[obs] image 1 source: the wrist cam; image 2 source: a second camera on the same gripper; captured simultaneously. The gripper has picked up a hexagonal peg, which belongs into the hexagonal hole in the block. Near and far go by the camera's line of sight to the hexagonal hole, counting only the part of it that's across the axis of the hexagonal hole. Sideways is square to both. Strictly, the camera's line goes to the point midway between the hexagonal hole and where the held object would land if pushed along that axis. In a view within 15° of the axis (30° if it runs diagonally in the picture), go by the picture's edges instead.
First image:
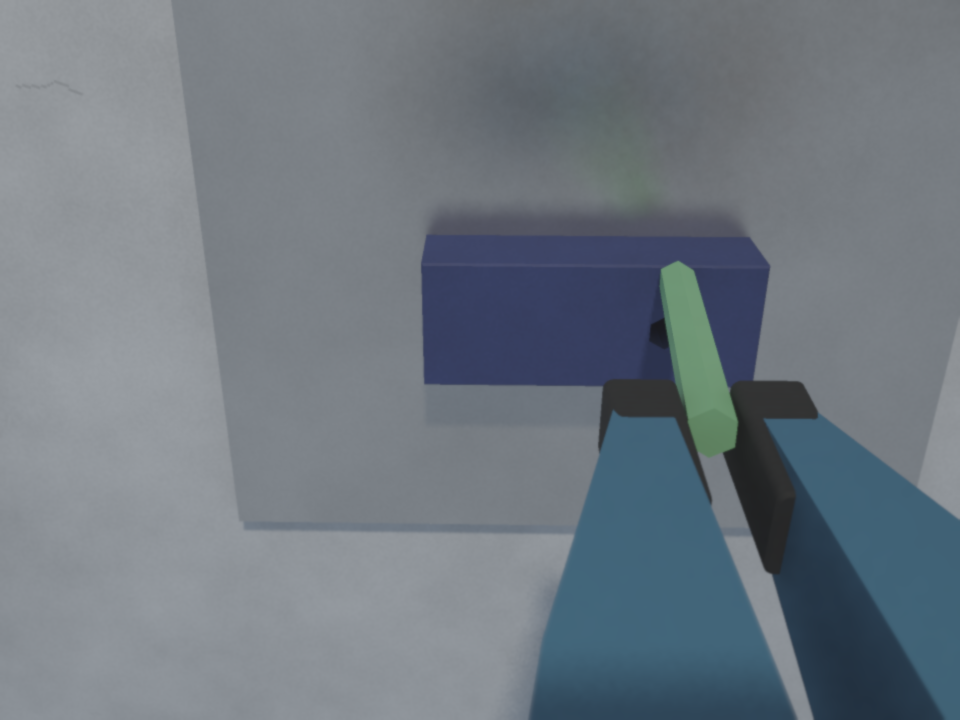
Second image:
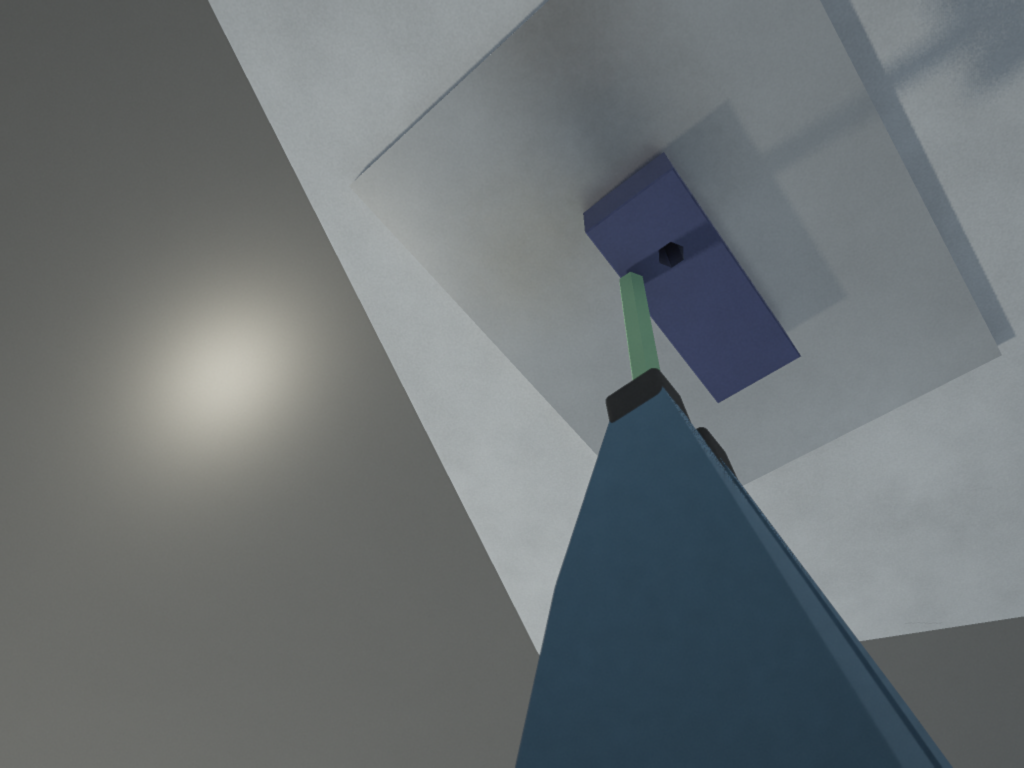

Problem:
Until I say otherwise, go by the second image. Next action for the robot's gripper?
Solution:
Swing the hexagonal peg's rear end 2.5 deg right and 7.5 deg closer to the camera, pivoting on its leading end. Shift the hexagonal peg 13 mm right and 3 mm closer to the camera. Then push it straight in.
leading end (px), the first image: (676, 278)
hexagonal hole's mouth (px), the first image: (665, 332)
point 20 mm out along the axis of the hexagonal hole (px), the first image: (682, 377)
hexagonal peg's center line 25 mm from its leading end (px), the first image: (685, 319)
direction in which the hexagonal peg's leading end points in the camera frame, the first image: [0.13, -0.36, 0.92]
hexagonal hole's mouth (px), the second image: (671, 254)
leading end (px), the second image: (631, 283)
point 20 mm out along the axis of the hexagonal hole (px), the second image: (682, 283)
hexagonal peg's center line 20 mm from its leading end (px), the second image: (637, 323)
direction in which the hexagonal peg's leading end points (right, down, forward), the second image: [0.05, -0.64, 0.77]
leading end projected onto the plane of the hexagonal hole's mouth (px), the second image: (630, 280)
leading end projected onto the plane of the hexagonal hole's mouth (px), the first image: (674, 274)
